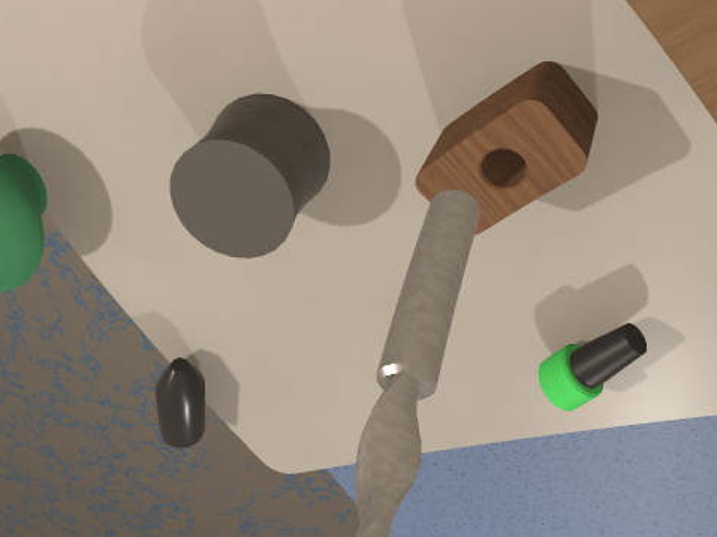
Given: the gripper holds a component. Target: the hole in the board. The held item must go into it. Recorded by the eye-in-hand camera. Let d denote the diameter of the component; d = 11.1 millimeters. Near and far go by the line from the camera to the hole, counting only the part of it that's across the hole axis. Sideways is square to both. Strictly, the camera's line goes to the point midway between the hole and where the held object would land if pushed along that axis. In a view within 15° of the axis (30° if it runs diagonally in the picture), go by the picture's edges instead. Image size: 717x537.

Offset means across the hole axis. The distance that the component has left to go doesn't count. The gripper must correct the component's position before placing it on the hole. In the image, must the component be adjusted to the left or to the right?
To the right
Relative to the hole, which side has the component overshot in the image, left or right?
Left
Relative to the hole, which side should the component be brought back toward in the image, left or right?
Right
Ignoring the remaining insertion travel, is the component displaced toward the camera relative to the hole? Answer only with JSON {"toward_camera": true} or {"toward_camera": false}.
{"toward_camera": true}
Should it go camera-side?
No.
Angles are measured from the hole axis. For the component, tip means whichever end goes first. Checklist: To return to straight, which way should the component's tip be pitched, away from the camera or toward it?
The tip should be pitched 7.4° away from the camera.
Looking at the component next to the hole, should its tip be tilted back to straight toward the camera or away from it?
Its tip should be tilted back away from the camera.
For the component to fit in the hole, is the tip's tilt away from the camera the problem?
No
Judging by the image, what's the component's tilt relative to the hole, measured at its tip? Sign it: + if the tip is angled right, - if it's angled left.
-4.0°
